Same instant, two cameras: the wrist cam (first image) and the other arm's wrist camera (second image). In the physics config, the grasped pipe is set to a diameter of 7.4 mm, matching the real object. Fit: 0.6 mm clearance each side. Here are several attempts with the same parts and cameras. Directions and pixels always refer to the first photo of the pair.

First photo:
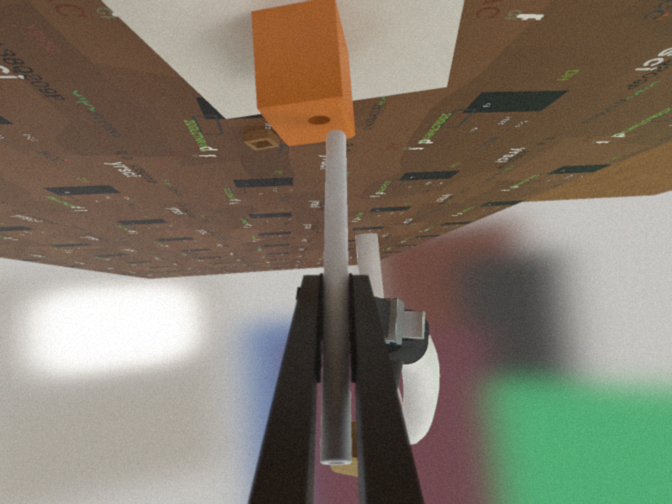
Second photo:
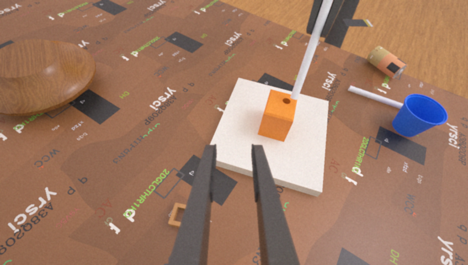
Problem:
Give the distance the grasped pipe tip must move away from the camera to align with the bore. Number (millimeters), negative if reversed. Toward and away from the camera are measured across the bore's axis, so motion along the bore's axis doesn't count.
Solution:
0.0

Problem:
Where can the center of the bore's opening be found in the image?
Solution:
(318, 120)

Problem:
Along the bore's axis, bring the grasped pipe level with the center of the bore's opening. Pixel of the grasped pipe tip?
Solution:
(334, 119)

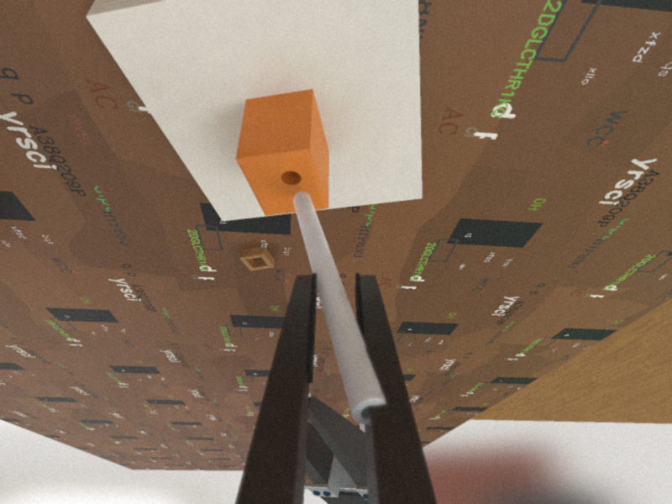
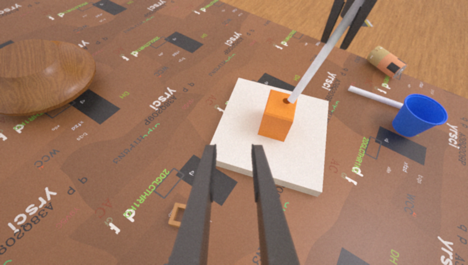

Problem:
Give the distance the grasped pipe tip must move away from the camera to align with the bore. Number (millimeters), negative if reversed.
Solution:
-4.9

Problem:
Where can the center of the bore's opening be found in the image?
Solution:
(291, 178)

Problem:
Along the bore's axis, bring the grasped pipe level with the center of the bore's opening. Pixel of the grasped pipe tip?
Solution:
(302, 187)

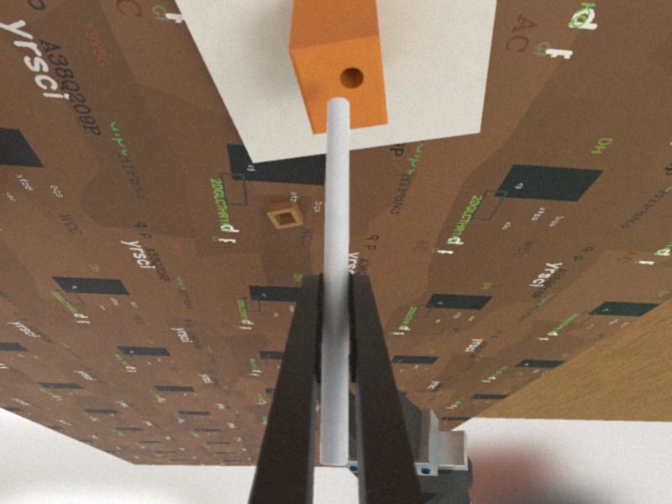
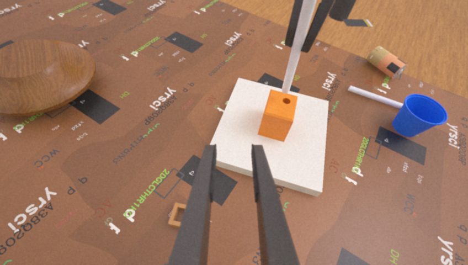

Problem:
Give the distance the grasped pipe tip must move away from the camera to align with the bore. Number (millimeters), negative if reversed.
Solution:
-0.3

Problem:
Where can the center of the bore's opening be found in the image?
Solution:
(351, 78)

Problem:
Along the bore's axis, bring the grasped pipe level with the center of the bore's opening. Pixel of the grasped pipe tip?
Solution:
(338, 79)

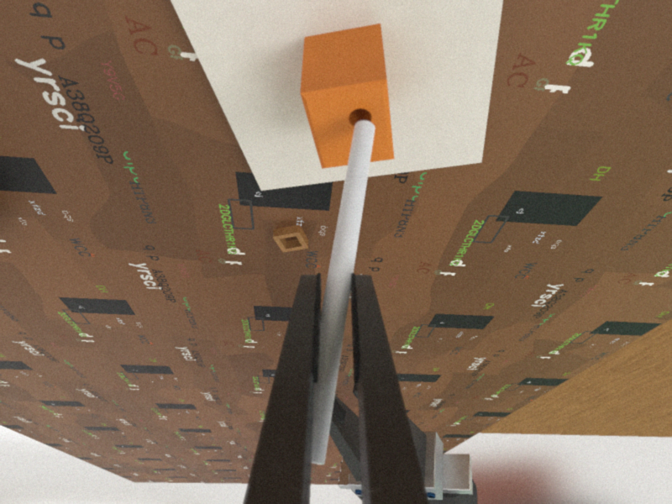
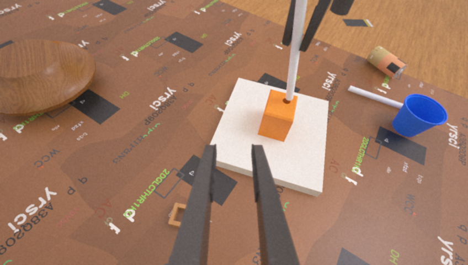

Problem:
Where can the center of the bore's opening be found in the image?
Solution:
(360, 118)

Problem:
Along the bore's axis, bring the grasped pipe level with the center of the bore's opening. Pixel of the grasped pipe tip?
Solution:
(364, 118)

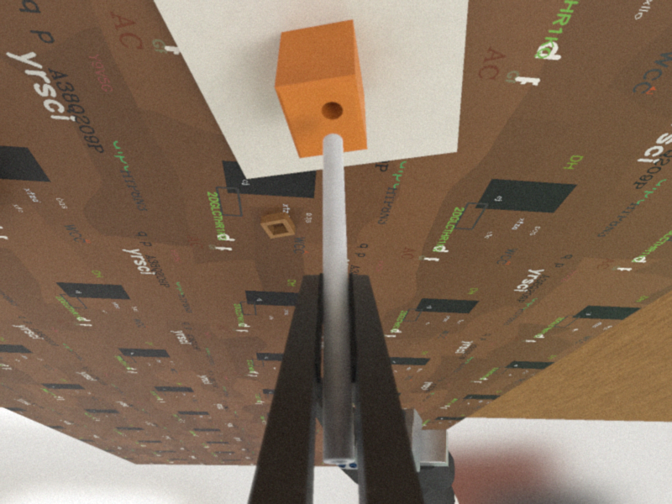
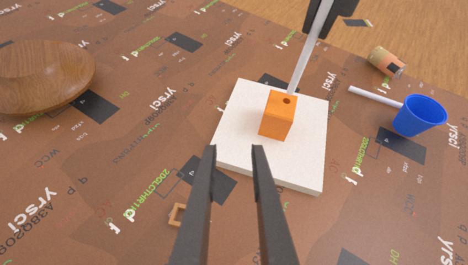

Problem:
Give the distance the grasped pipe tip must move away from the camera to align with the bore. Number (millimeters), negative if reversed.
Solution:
-2.3

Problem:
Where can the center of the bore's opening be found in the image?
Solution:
(332, 110)

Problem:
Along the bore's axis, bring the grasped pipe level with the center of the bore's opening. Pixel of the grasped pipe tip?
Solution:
(333, 115)
